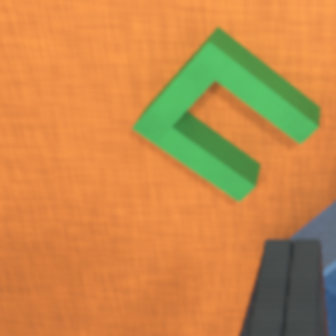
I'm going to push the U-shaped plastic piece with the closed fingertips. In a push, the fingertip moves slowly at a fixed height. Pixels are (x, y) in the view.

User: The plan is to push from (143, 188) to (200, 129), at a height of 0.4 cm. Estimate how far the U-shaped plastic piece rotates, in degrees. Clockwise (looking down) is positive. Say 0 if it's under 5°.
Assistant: 0
